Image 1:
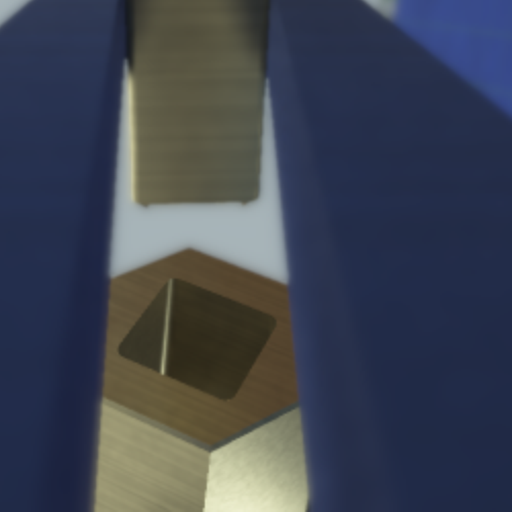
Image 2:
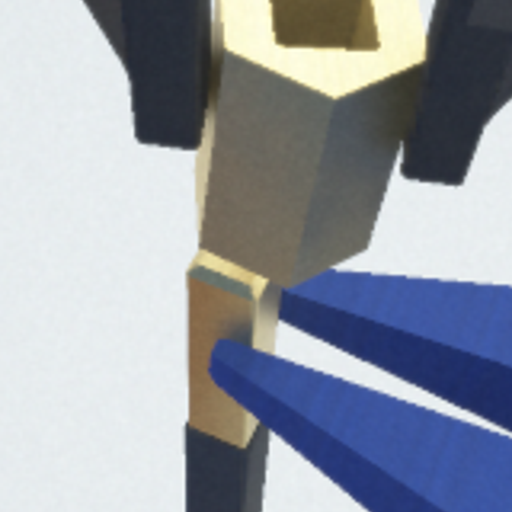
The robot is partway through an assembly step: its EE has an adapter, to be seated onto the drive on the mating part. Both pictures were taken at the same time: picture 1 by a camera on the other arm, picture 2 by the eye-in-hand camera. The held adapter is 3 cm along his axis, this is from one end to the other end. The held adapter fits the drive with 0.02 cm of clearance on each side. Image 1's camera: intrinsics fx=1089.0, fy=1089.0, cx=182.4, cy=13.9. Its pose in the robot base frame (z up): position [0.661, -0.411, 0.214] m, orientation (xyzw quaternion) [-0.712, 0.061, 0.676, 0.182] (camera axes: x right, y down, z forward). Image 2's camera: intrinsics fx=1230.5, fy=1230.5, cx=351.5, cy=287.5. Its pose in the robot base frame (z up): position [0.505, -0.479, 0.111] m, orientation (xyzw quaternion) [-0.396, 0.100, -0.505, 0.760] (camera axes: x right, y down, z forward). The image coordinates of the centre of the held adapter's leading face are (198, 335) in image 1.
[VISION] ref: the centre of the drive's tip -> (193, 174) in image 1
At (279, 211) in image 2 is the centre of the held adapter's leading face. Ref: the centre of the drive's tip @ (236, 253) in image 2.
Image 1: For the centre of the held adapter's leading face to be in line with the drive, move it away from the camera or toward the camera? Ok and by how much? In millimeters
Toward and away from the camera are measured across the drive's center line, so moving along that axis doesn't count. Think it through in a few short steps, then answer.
Image 1: leading end at (198, 335), drive at (193, 174)
Image 2: leading end at (279, 211), drive at (236, 253)
Let g be the gap along the axis, d the offset away from image 1's camera, and s the offset to the right in image 1
s ≈ 0.6 mm
In image 1 it looks 12.6 mm out along the axis: 0.76 g - 0.65 d = 12.6
In image 2 it looks 4.6 mm across the axis (right is positive): -0.94 d - 0.34 s = 4.6
Solving: g = 12.2 mm, d = -5.1 mm
Final answer: Away, 5.1 mm
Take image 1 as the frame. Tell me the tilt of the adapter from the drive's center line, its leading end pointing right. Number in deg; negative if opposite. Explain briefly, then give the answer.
Leading end at (198, 335)
20 mm back along its center line: (181, 502)
If it were straight, that would be at (196, 491)
The difference has a component of 14.7 px left
At about 11.35 px/mm, that's 14.7 / 11.35 = 1.3 mm
Its tail end leans asin(1.3 / 20) = 4° that way, so its leading end points right
Final answer: +4
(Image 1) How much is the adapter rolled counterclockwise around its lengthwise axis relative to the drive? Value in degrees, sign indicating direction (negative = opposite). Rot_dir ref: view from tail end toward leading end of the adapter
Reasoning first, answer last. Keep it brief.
Across its leading end, its midline runs from (87, 289) to (319, 385)
Matched to the drive, that would run from (69, 332) to (326, 338)
So it's rolled about 28° counterclockwise
Final answer: +28
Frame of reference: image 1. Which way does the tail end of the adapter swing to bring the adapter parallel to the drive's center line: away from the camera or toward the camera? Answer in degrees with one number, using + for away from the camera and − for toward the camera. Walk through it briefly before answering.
Leading end at (198, 335)
20 mm back along its center line: (181, 502)
If it were straight, that would be at (196, 491)
The difference has a component of 12.0 px toward the camera
At about 10.29 px/mm, that's 12.0 / 10.29 = 1.2 mm
Its tail end leans asin(1.2 / 20) = 3° that way, so its leading end points away from the camera
Final answer: +3
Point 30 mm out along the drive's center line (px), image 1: (190, 426)
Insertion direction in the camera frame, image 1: [0.00, -0.85, -0.53]
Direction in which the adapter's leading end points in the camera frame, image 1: [0.07, -0.87, -0.48]
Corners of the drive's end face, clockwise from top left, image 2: (221, 217), (279, 240), (252, 289), (193, 265)
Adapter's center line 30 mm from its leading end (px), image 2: (322, 13)
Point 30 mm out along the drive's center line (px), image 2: (244, 87)
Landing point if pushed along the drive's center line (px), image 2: (274, 270)
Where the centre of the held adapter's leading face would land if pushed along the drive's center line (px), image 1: (200, 220)
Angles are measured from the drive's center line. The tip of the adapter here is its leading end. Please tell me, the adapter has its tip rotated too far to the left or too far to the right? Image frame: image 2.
Too far to the left.
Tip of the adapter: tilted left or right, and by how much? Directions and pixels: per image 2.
Left by 4°
